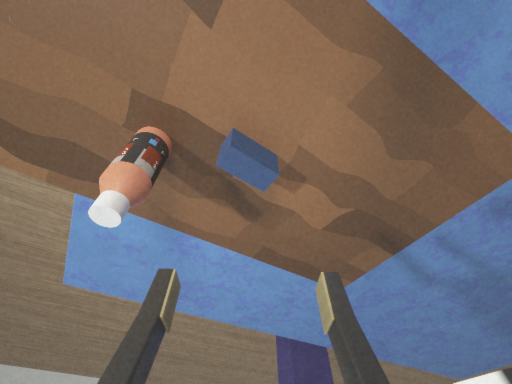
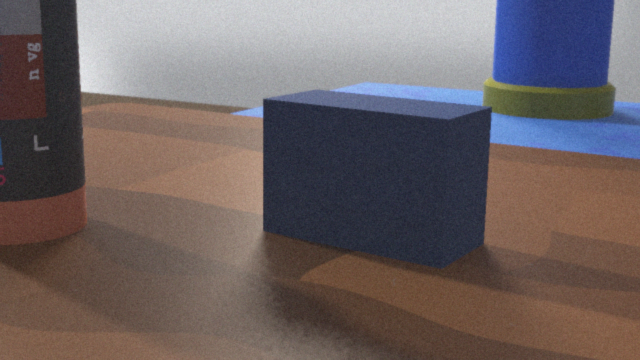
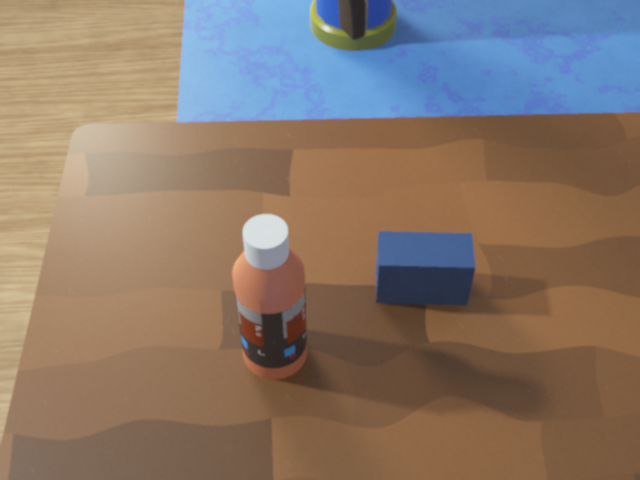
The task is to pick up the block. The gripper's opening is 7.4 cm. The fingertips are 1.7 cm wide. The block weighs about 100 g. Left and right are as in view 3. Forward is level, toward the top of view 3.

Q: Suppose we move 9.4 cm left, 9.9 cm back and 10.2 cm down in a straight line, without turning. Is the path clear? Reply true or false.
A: true
